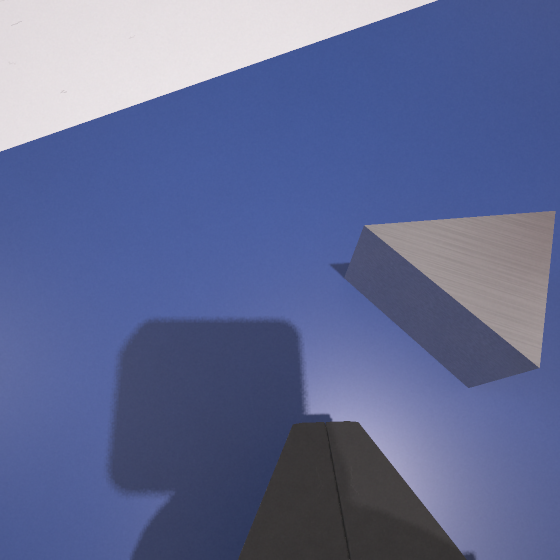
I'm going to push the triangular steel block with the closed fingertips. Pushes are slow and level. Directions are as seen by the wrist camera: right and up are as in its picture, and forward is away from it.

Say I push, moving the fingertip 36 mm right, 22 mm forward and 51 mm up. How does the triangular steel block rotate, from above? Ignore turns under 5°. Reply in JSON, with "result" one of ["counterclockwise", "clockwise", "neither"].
{"result": "clockwise"}

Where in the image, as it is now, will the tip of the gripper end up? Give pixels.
(439, 222)
